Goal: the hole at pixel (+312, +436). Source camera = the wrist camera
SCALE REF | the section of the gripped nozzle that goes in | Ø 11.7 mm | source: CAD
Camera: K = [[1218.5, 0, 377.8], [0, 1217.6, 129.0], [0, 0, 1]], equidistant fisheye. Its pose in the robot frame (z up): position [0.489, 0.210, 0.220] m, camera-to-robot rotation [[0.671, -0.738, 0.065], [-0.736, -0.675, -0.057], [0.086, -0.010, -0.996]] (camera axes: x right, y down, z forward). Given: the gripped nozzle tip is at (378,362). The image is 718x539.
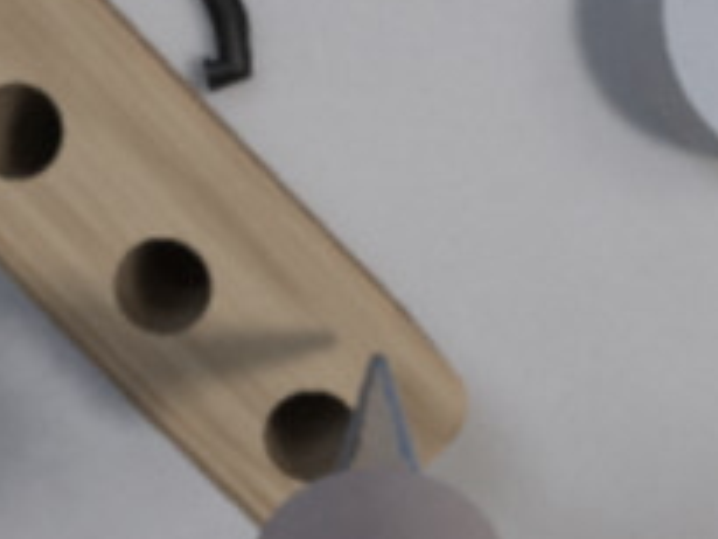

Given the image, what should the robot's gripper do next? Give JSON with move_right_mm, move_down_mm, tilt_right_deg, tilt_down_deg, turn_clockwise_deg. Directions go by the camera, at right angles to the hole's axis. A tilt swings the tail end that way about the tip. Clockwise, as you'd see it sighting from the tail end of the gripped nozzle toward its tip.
{"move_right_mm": -7.7, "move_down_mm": 11.8, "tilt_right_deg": 5, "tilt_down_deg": -9, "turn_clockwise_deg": 0}
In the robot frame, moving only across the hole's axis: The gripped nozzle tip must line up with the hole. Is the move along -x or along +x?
-x
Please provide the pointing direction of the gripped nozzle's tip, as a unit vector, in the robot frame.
[0.17, 0.04, -0.98]
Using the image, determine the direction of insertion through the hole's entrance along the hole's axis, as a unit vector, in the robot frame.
[0.00, 0.00, -1.00]
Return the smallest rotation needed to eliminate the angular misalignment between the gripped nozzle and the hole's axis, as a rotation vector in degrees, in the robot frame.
[-2, 10, 0]
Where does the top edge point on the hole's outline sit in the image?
(311,389)
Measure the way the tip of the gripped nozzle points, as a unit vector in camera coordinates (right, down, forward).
[0.00, -0.15, 0.99]
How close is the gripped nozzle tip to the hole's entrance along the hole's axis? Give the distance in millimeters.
Hard to tell from nearly end-on: probably 0 to 14 mm. A look from the side would help.
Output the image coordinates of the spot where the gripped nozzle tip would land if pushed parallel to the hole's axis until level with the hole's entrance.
(371,347)
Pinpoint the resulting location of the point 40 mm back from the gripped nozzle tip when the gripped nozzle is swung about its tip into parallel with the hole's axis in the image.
(417,443)
